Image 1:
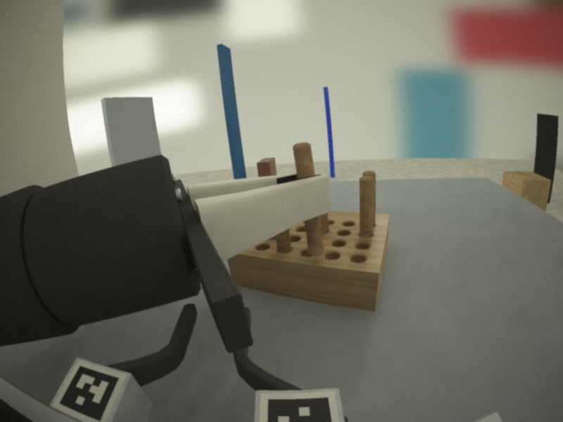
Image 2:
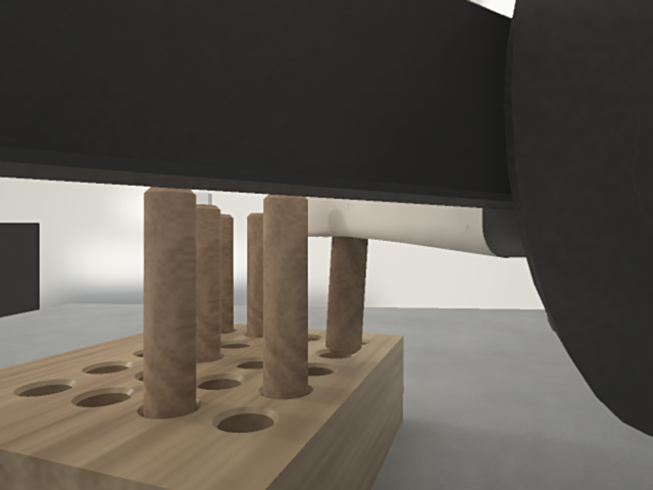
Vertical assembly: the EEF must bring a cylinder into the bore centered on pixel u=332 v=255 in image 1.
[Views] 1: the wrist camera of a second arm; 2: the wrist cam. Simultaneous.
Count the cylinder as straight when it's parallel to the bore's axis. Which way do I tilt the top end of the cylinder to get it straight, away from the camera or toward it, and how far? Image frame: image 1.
Away from the camera, 3 degrees
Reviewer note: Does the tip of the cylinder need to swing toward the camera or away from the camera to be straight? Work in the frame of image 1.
The tip needs to swing 3° toward the camera.
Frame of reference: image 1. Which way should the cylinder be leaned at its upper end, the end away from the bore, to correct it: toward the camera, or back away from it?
Back away from it
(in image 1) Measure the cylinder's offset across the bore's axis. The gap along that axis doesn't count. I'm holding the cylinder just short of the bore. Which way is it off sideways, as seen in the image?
Left.
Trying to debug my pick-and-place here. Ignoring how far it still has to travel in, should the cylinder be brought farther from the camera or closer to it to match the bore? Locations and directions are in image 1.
Farther
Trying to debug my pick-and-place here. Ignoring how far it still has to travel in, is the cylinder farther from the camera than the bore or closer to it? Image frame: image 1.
Closer
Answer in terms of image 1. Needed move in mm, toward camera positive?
-1.8 mm
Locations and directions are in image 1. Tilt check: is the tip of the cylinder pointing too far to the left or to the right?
right
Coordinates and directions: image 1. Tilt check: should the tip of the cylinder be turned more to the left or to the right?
left
